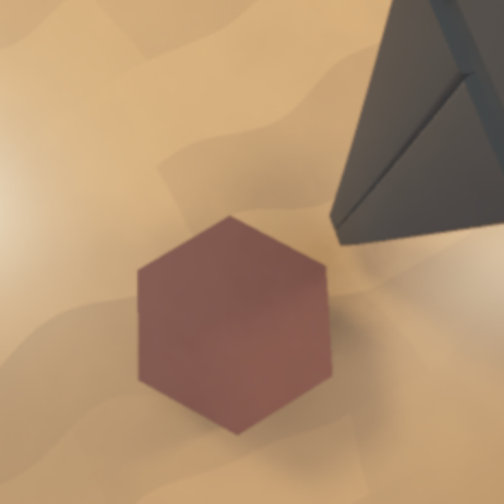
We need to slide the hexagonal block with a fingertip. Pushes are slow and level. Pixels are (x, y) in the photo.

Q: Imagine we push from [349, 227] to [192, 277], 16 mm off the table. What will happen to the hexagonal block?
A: It slides, and turns counterclockwise by about 30° (seen from above).
